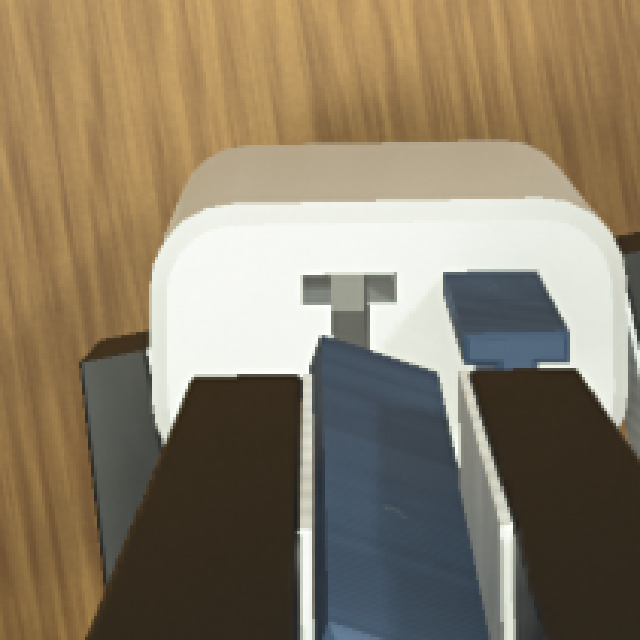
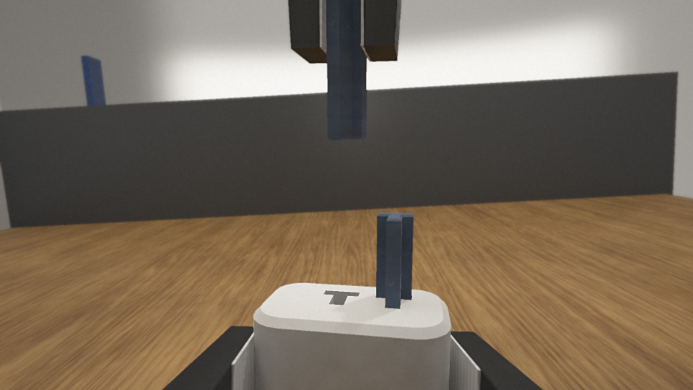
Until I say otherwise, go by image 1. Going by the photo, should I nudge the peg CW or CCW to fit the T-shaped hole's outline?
Nudge it 20° CCW.

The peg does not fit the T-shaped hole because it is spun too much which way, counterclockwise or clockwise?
clockwise

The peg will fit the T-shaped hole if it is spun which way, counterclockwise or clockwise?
counterclockwise

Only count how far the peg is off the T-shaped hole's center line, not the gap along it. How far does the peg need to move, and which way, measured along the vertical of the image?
4.8 mm toward the bottom

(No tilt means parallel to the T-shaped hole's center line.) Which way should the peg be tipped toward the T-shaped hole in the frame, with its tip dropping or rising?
dropping

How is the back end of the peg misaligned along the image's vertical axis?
Tilted down
